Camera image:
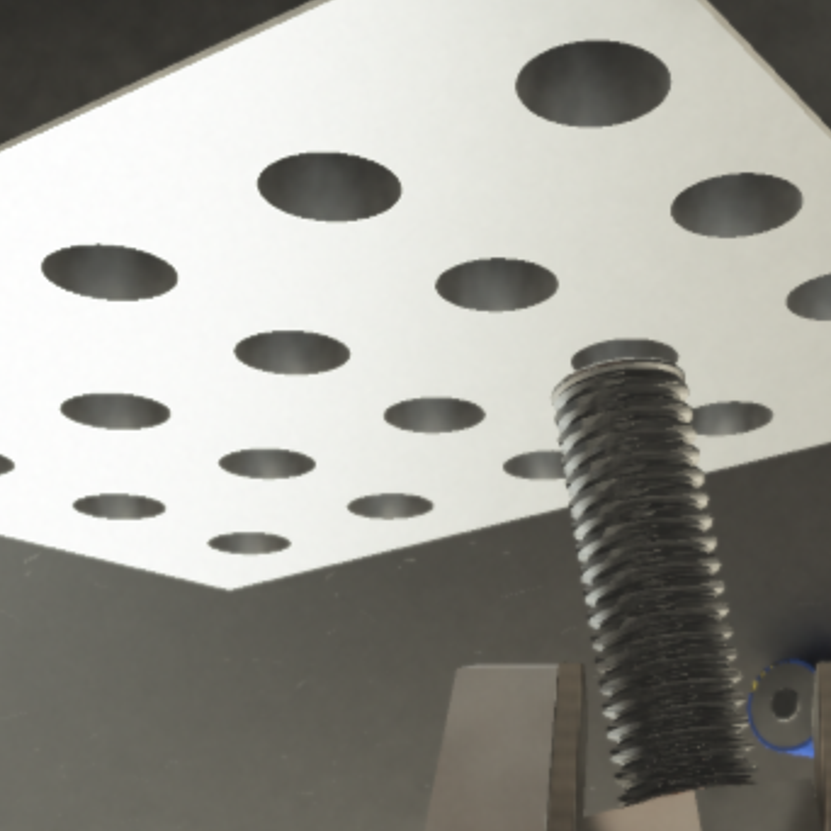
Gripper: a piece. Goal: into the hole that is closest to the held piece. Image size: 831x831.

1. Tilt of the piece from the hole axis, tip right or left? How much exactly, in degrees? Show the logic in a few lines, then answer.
Tip at (618, 383)
30 mm back along its center line: (690, 798)
If it were straight, that would be at (645, 804)
The difference has a component of 44.8 px right
At about 14.94 px/mm, that's 44.8 / 14.94 = 3.0 mm
Its rear end leans asin(3.0 / 30) = 6° that way, so its tip points left
Final answer: left, 6°
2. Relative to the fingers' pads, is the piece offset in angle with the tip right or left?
left
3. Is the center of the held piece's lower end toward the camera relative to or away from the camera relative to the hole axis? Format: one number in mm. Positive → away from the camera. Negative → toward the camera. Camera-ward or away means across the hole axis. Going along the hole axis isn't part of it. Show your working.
Tip at (618, 383), hole at (593, 85)
Gap along the axis ≈ 19.7 mm
Pushed straight in, it lands at (601, 133)
Its miss has a component of 47.9 px away from the camera
Scale that way ≈ 7.58 px/mm
Offset = 47.9 / 7.58 = 6.3 mm
Final answer: +6.3
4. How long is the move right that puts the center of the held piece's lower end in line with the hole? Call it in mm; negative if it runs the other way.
-0.3
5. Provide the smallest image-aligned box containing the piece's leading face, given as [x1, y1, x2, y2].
[551, 355, 683, 410]
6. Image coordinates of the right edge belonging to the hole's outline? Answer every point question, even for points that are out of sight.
(671, 82)
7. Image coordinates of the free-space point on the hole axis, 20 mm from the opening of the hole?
(611, 353)
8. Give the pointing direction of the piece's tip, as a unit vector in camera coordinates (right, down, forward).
[-0.17, -0.96, 0.22]
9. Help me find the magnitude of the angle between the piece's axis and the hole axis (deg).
6°
